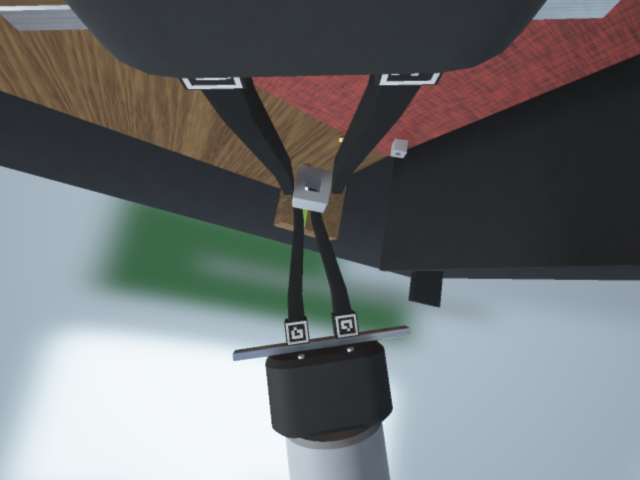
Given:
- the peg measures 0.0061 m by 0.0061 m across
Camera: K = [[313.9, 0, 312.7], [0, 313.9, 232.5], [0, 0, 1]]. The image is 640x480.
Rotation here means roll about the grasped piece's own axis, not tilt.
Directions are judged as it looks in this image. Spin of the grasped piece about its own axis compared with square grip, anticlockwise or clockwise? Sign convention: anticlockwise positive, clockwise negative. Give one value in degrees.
-10.9
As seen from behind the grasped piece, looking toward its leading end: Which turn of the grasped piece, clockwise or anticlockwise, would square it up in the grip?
Anticlockwise
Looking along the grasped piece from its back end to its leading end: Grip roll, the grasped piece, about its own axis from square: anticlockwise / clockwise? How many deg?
Clockwise, 10.9°
